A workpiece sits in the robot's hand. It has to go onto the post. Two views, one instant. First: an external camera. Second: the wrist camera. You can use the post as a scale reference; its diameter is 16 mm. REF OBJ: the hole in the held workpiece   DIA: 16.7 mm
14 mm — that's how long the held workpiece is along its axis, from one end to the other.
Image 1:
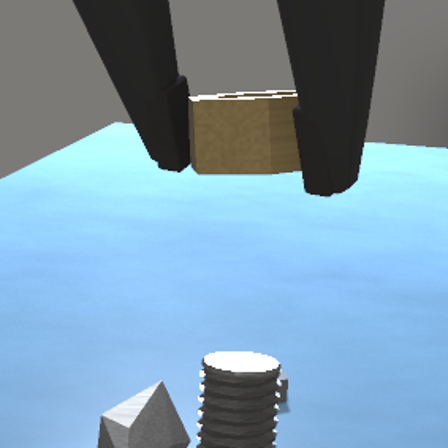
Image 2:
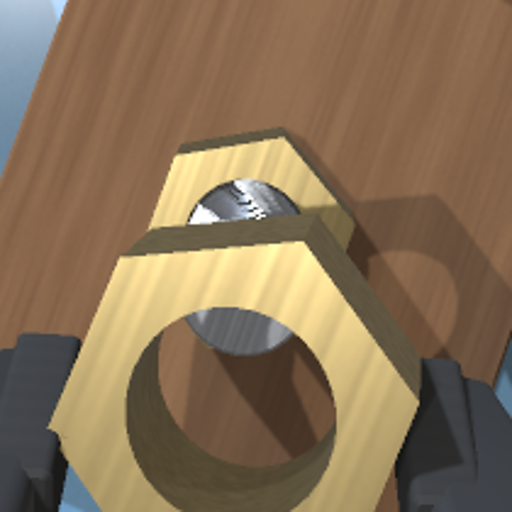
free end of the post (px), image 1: (241, 361)
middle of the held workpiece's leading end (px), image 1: (261, 167)
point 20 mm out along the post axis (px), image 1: (247, 259)
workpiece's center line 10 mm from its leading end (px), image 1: (259, 114)
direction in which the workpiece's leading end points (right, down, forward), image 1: [0.05, 0.99, 0.16]
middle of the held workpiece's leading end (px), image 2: (251, 368)
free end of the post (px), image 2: (244, 288)
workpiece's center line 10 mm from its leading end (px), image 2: (235, 402)
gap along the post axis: 37.6 mm
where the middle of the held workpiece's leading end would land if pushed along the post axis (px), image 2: (252, 276)
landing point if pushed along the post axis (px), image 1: (249, 360)
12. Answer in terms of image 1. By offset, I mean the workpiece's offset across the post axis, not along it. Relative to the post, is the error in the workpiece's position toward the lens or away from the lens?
Away from the lens
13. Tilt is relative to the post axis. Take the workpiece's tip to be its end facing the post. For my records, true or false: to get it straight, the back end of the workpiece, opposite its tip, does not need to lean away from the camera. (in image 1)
True
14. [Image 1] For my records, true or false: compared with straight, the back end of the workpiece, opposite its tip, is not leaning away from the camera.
False
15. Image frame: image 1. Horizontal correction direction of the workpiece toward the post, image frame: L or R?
L
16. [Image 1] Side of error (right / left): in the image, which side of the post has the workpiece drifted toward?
Right
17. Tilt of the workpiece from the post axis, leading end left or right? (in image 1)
right
